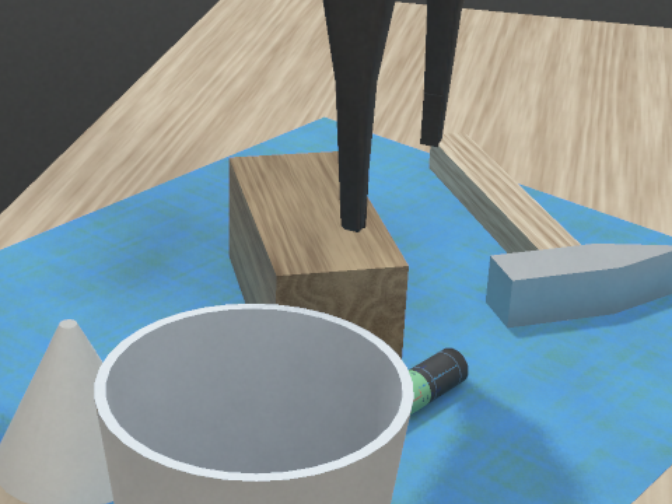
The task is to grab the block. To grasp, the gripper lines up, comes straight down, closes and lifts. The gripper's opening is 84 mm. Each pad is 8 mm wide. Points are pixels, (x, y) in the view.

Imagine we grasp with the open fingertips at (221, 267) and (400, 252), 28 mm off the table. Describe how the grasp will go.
It's held firmly, and lifts cleanly.
